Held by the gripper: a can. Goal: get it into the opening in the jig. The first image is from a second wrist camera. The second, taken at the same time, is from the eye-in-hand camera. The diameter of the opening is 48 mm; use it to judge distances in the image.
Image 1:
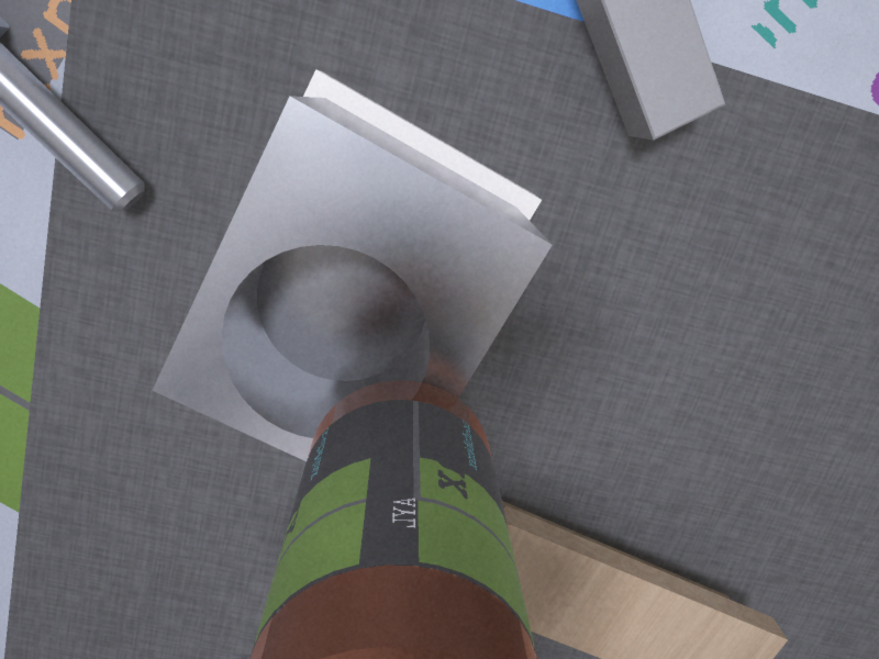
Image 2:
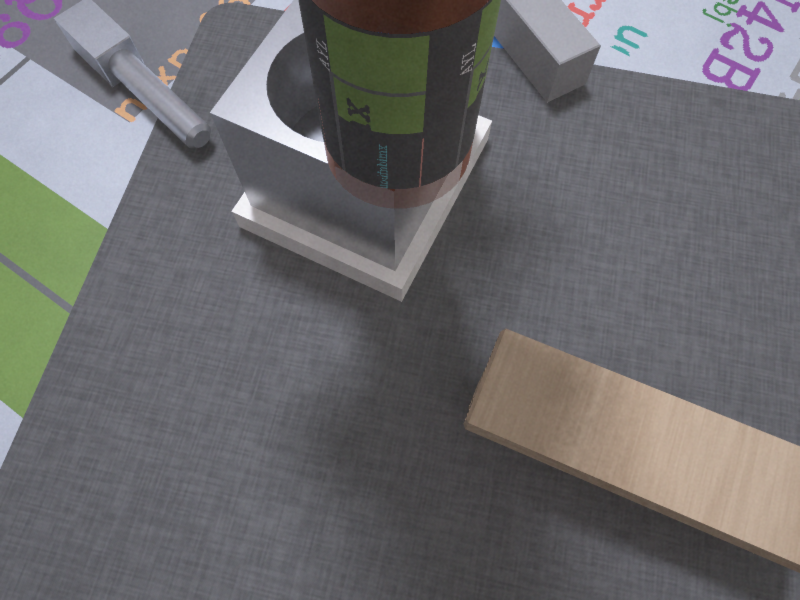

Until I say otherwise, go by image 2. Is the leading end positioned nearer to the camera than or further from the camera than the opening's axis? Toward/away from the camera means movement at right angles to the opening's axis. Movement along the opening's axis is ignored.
Nearer

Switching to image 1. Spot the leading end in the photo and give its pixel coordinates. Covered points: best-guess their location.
(400, 459)

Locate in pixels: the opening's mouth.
(326, 347)

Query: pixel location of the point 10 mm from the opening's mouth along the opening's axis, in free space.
(320, 362)

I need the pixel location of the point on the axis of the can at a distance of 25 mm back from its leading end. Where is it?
(399, 519)

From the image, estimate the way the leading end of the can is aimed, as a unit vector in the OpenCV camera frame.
[-0.04, -0.32, 0.95]

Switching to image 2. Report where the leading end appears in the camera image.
(398, 148)

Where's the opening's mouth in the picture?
(341, 80)

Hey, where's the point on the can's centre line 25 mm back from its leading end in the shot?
(398, 92)

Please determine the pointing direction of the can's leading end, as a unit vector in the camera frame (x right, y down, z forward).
[-0.01, 0.36, 0.93]

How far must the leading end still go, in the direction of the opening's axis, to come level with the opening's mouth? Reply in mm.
2.2 mm

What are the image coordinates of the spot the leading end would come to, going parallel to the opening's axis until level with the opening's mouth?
(398, 153)

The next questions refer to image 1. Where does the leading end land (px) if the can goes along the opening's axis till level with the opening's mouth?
(400, 454)
